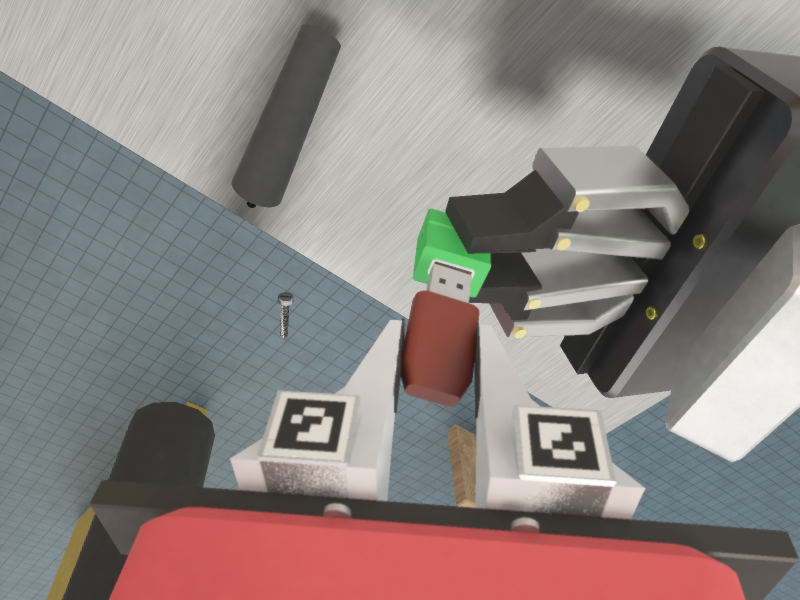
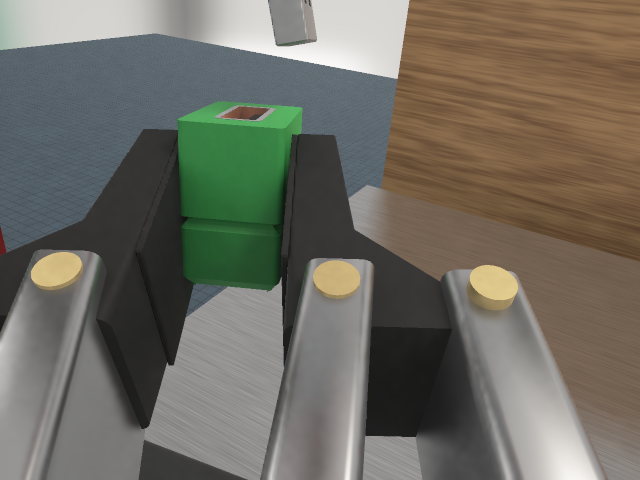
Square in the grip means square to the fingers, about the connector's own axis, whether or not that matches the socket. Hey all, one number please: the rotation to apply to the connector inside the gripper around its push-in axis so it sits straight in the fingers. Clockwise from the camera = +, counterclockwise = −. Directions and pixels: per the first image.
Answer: -17°
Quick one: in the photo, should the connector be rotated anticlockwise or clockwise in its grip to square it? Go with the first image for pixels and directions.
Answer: It should be rotated anticlockwise in its grip.
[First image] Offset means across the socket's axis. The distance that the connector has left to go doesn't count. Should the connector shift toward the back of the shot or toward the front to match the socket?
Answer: Toward the back
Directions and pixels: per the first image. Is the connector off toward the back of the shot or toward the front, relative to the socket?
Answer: Toward the front
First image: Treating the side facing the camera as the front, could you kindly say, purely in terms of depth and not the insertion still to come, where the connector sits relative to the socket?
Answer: In front of it
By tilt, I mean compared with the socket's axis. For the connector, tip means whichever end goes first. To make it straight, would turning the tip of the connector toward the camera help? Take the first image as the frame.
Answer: No
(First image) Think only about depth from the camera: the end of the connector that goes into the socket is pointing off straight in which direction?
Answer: Toward the camera
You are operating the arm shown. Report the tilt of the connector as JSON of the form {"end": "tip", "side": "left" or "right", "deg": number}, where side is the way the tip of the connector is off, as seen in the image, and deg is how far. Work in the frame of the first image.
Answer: {"end": "tip", "side": "right", "deg": 5}
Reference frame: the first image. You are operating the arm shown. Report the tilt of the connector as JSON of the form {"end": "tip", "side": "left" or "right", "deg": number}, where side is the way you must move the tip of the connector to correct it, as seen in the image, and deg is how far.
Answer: {"end": "tip", "side": "left", "deg": 5}
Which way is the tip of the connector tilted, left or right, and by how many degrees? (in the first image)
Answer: Right, 5 degrees
